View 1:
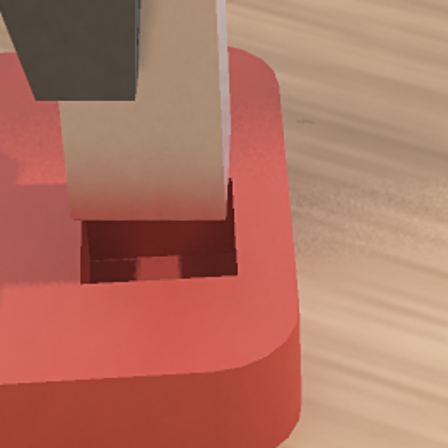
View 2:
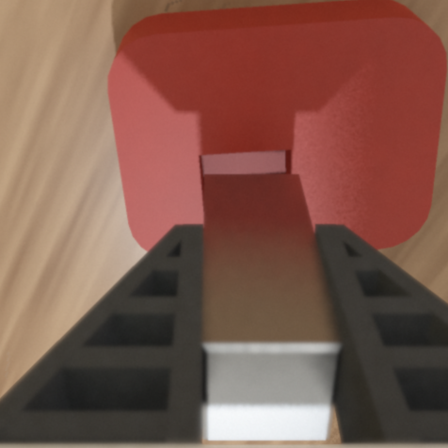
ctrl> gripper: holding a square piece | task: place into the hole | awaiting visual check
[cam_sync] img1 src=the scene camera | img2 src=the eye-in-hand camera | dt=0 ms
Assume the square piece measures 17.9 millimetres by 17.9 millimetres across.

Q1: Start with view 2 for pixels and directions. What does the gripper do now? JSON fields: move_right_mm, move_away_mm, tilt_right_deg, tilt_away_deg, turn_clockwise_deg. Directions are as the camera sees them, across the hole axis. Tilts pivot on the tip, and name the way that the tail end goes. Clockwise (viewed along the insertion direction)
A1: {"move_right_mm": -0.2, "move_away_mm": 0.1, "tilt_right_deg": 0, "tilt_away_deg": 0, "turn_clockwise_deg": -4}
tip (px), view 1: (153, 176)
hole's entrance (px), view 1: (158, 229)
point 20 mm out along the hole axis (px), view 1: (147, 96)
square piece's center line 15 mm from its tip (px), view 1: (146, 74)
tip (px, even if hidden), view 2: (249, 212)
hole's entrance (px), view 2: (246, 192)
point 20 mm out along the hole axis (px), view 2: (252, 247)
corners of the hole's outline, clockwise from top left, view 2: (198, 155), (291, 149), (291, 228), (205, 233)
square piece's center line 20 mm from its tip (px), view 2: (256, 274)
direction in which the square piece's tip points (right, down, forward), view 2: [0.00, -0.50, 0.87]
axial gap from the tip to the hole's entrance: 8 mm
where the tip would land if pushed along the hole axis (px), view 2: (247, 192)
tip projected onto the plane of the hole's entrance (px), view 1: (157, 228)
